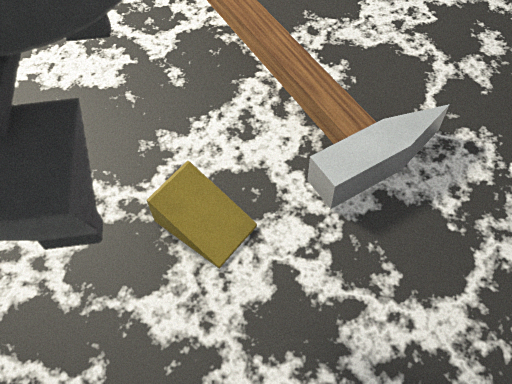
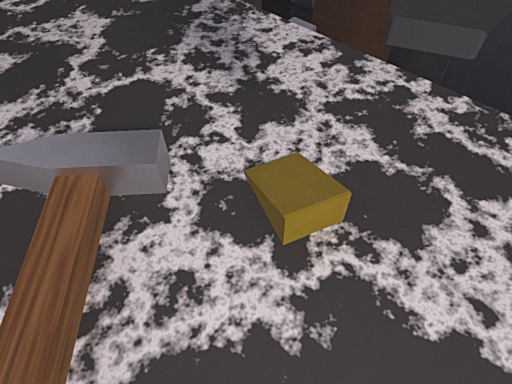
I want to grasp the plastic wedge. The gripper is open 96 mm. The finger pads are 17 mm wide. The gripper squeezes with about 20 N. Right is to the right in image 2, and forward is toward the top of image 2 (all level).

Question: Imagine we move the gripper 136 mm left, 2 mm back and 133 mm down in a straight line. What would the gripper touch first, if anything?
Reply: The hammer
